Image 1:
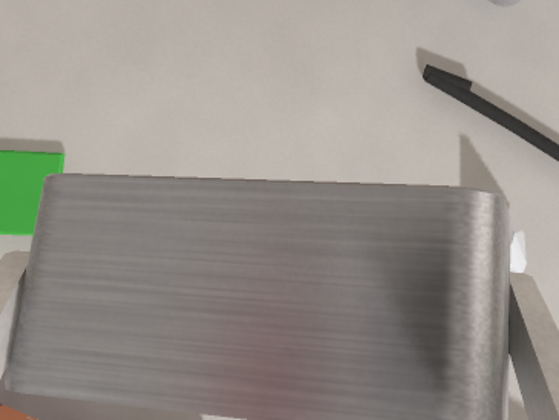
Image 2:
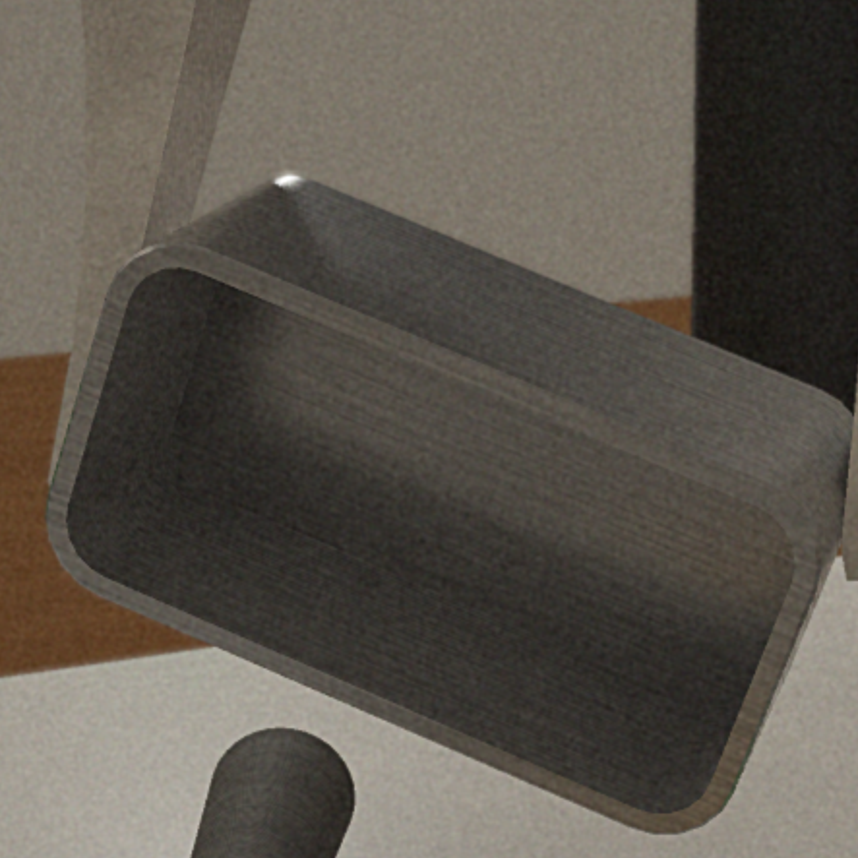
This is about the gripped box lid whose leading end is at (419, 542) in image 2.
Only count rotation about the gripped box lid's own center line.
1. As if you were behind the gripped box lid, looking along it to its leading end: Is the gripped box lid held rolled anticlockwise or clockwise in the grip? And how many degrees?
anticlockwise, 20 degrees
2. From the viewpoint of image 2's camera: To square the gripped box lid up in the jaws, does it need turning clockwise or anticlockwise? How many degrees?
anticlockwise, 20 degrees
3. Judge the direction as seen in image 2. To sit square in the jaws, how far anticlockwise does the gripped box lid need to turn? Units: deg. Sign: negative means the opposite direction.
+20
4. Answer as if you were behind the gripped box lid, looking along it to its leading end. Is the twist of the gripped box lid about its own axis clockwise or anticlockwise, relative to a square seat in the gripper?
anticlockwise
